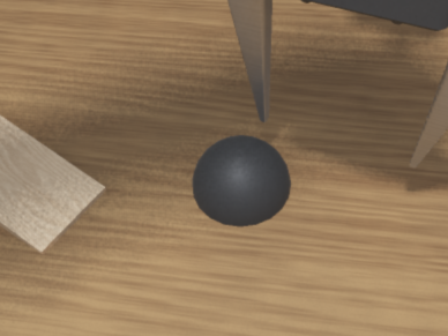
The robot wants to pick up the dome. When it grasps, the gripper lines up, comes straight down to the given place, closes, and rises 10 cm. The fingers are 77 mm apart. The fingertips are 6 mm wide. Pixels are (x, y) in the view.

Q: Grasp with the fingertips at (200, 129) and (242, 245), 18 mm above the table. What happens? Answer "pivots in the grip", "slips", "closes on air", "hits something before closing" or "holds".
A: slips
